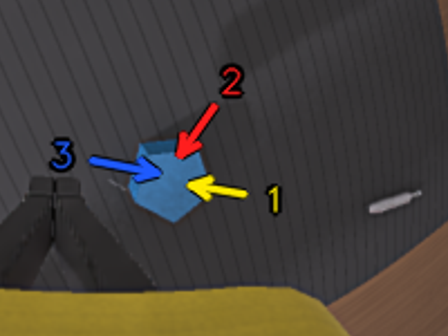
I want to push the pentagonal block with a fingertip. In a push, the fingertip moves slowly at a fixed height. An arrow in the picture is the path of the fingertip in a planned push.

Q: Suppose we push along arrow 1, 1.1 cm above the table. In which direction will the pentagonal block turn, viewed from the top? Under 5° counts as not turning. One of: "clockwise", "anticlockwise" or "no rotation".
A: no rotation
